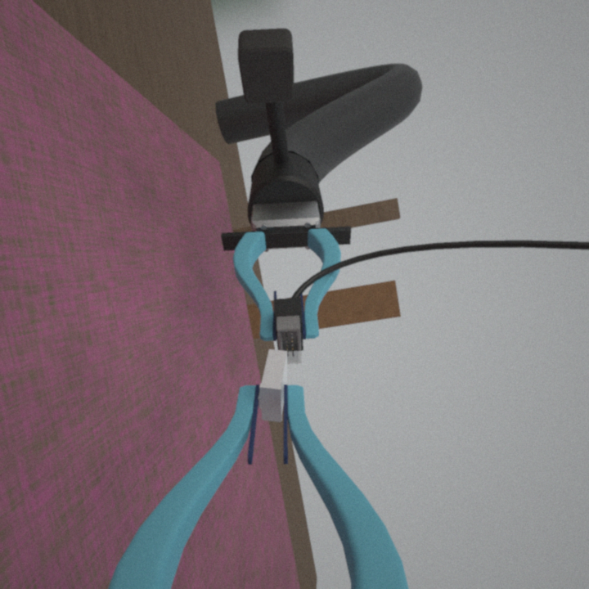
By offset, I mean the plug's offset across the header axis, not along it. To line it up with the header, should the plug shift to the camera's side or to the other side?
the other side
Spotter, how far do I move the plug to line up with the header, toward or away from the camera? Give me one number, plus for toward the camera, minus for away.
-4.8 mm
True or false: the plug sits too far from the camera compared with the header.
False
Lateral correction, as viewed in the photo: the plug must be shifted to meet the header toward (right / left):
Right
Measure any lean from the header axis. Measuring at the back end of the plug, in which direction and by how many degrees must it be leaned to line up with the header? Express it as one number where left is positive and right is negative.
-8°
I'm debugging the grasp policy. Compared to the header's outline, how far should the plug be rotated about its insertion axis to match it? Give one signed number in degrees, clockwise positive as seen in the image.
-3°
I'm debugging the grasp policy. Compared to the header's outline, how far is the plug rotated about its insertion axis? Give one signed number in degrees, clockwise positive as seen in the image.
3°
